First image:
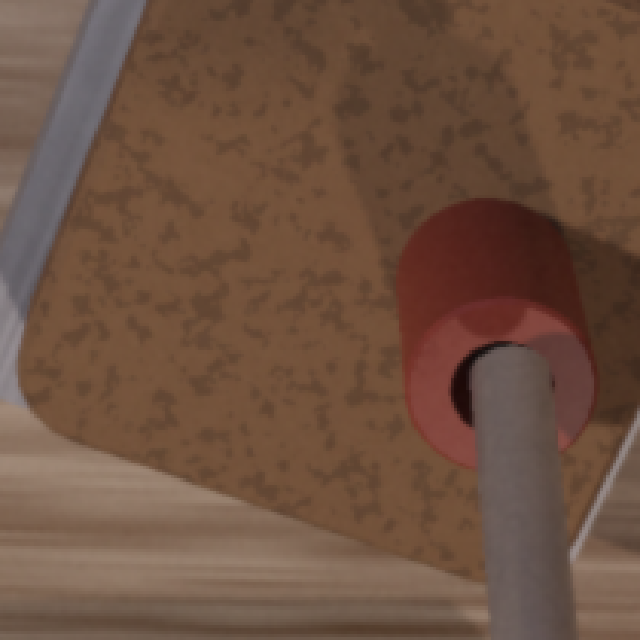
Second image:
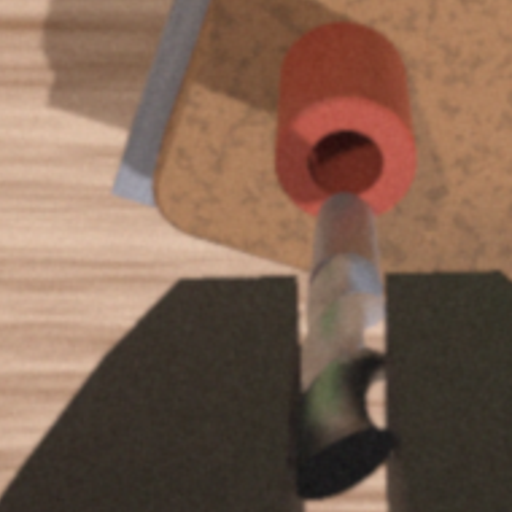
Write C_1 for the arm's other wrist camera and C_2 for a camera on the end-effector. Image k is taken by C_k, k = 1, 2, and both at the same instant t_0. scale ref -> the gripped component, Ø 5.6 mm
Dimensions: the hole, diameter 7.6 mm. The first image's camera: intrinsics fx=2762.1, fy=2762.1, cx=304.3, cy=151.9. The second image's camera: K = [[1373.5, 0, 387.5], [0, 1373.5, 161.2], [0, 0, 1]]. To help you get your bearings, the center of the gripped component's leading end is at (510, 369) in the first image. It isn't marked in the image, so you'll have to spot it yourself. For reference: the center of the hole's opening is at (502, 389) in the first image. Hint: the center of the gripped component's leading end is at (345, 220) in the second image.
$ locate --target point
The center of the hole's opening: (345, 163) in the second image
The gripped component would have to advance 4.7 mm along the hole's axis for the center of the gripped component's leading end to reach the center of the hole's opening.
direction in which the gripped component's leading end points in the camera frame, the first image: [-0.01, -0.65, 0.76]
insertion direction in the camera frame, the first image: [0.00, -0.35, 0.94]
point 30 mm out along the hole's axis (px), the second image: (350, 339)
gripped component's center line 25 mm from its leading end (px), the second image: (345, 275)
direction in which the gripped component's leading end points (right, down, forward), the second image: [-0.03, -0.13, 0.99]
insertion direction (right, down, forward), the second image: [-0.04, -0.46, 0.88]
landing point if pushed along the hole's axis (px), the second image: (344, 196)
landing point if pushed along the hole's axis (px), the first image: (505, 341)
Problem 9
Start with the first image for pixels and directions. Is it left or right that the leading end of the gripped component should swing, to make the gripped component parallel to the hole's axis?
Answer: left
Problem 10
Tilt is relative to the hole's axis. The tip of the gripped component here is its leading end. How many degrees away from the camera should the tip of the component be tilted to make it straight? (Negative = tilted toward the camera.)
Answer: 19.9°
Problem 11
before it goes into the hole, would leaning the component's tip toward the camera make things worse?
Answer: yes
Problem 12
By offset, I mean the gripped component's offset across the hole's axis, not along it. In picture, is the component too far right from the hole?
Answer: Yes
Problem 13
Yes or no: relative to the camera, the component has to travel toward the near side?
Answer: No
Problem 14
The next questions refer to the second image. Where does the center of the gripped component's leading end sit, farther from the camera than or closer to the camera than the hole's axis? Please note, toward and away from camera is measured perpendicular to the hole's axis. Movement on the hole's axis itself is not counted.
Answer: farther
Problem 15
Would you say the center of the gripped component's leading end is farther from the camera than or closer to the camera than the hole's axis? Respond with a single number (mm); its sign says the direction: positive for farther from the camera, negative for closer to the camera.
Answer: 3.8
